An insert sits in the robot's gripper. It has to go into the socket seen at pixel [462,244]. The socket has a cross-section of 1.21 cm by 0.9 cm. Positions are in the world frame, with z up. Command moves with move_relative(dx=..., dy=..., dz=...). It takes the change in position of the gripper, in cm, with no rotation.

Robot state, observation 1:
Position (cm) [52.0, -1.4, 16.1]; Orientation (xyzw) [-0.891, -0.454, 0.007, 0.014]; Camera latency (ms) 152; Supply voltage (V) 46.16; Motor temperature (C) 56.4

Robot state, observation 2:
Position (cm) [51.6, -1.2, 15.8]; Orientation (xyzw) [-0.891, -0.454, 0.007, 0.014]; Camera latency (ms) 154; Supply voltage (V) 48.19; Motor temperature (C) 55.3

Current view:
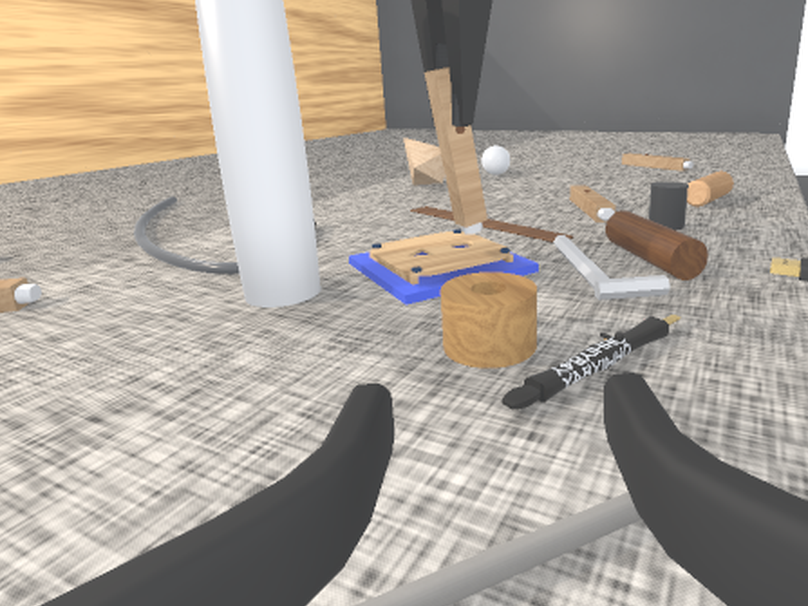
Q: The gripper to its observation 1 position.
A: move_relative(dx=0.4, dy=-0.2, dz=0.3)
